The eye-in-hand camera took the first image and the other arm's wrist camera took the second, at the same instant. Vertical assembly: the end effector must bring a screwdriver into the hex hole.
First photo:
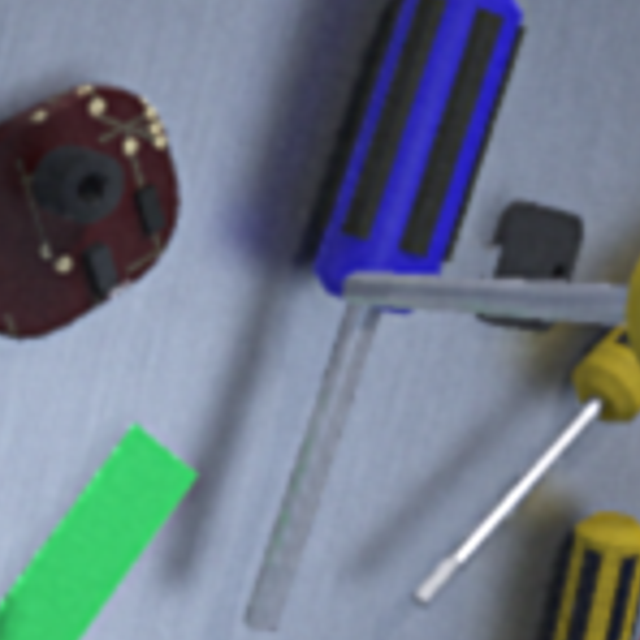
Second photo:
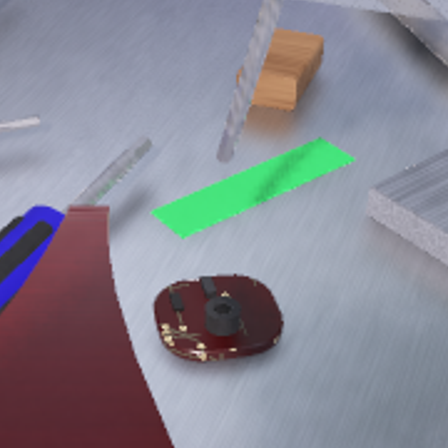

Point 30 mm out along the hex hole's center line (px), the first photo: (256, 241)
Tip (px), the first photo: (354, 288)
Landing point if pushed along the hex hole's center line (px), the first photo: (103, 205)

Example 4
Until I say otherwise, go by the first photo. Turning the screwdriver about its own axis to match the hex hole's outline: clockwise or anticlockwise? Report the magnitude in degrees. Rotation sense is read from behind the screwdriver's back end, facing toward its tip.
Hard to tell from this view: probably between 3 degrees clockwise and 38 degrees anticlockwise. I'd look again from closer, or from another side.
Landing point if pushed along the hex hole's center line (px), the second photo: (218, 301)

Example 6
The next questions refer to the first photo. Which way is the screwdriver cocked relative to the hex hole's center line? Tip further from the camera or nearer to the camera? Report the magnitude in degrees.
17 degrees further

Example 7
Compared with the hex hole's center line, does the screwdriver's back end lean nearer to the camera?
Yes
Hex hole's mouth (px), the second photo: (223, 307)
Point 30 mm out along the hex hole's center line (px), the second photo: (227, 216)
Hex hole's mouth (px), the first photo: (93, 188)

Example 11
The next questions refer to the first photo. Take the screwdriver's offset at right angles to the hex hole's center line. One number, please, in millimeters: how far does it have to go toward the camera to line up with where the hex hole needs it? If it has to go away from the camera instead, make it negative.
+3 mm

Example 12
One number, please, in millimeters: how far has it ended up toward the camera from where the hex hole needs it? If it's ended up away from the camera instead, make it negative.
-3 mm

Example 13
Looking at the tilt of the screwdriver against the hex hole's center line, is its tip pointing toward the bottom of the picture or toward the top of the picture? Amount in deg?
8 degrees down

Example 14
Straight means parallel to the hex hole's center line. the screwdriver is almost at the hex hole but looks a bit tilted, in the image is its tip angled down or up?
its tip is angled down.
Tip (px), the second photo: (223, 157)

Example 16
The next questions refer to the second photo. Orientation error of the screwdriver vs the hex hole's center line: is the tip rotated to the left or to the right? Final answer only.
Left

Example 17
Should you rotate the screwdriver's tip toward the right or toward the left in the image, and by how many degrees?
Toward the right, 10°
